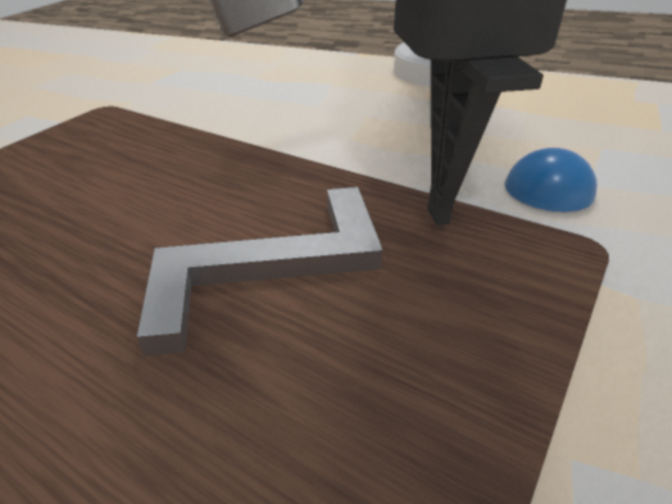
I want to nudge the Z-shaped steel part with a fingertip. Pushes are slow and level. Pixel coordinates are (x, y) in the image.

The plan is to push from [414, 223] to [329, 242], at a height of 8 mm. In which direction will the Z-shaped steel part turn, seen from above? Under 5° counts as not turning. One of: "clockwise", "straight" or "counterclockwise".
straight
